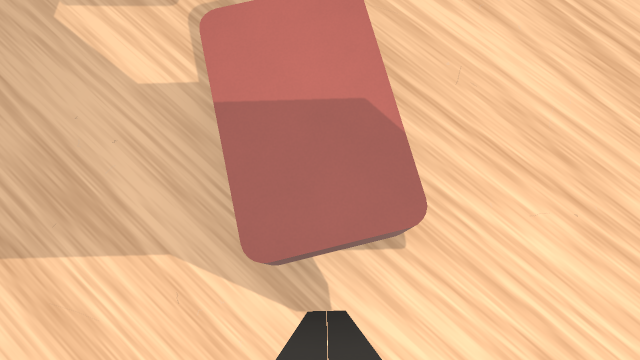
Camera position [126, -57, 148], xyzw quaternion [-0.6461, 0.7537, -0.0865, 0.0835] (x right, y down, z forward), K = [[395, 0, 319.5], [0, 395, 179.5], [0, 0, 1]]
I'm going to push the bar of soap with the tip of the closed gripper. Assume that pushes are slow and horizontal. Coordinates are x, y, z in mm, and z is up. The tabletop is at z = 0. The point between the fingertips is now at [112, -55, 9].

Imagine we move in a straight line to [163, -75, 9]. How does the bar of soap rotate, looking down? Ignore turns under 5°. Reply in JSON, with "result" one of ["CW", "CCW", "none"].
{"result": "CCW"}

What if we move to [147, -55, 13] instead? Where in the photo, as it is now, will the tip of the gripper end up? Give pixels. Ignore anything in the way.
[310, 213]
